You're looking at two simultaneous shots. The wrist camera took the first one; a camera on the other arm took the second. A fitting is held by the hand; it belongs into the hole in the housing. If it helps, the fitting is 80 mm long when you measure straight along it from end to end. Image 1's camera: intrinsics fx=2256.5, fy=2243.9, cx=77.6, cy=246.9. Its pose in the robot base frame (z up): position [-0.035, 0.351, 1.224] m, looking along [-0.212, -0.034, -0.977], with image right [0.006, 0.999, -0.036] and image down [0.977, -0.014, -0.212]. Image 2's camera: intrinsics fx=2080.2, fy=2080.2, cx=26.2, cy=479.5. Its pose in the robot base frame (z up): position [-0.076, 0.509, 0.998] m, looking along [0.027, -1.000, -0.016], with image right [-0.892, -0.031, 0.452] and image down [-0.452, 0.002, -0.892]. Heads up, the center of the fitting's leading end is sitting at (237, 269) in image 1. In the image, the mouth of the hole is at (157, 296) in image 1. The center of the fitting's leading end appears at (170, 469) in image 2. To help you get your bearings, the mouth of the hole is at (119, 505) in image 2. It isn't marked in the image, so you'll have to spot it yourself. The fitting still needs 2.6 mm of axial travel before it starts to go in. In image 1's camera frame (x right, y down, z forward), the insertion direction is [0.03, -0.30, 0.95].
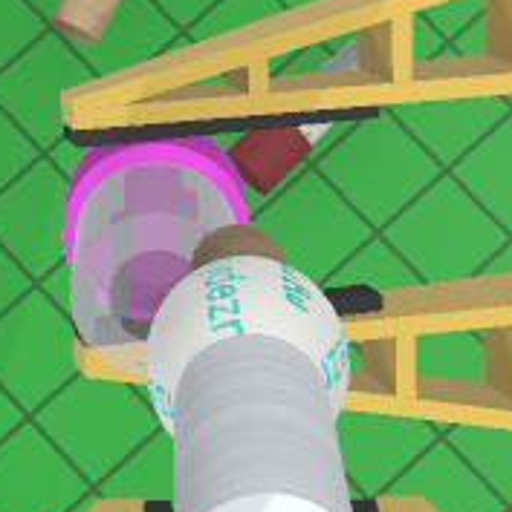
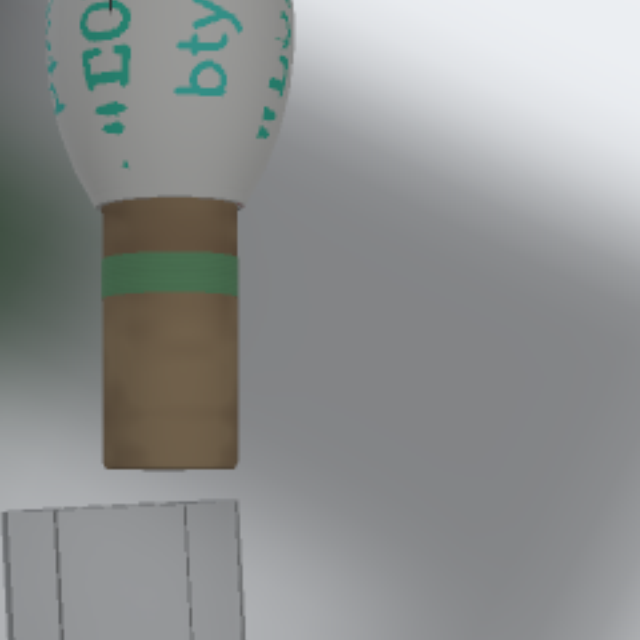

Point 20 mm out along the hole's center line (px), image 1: (158, 365)
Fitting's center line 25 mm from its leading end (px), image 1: (244, 342)
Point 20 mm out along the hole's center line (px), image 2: (105, 241)
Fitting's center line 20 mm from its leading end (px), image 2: (169, 189)
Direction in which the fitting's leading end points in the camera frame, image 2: [0.00, 1.00, -0.01]
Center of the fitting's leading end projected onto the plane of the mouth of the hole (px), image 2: (172, 504)
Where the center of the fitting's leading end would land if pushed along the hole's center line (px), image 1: (236, 261)

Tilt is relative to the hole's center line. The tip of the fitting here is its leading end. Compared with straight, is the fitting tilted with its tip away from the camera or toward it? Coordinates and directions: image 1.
It's tilted with its tip away from the camera.

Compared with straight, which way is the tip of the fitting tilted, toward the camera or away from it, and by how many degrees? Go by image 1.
Away from the camera, 3°

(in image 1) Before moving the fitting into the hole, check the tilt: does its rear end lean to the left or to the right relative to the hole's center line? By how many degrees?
1° left

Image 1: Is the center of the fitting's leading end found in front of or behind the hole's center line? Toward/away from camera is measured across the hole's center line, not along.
In front

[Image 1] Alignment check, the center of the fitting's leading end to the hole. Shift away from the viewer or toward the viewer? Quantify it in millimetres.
3.2 mm away

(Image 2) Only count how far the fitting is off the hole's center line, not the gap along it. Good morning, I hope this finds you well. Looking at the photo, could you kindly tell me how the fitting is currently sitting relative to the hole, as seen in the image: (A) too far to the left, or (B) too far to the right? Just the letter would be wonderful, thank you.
B

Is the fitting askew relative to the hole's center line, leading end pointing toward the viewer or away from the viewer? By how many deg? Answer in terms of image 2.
1° toward
